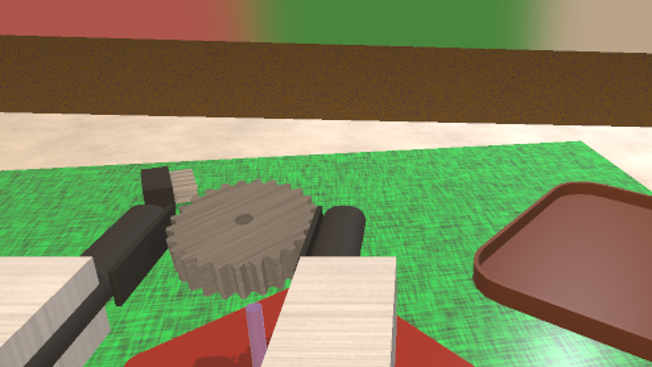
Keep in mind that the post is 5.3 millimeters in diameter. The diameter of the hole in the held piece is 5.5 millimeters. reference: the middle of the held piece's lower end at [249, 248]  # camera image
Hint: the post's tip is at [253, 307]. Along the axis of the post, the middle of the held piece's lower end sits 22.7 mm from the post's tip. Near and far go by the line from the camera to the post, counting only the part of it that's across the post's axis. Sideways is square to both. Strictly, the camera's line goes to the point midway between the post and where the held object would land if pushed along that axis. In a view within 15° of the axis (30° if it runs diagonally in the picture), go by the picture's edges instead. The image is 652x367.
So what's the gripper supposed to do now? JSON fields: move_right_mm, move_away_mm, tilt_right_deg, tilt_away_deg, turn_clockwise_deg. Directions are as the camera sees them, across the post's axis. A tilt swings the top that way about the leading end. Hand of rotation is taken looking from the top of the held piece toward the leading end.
{"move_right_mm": -1.0, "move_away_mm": 0.3, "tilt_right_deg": 3, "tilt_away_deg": 11, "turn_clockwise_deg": 0}
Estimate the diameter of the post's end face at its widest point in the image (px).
17
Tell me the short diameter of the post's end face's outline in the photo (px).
9
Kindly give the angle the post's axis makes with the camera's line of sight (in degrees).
56
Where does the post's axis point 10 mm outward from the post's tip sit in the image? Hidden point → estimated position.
[250, 282]
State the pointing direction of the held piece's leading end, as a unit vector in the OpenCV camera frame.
[-0.05, 0.82, 0.57]
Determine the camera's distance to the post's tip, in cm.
20.7 cm
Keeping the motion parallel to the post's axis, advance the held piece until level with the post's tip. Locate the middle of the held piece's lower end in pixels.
[256, 307]
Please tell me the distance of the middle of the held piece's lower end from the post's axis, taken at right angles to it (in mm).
1.1
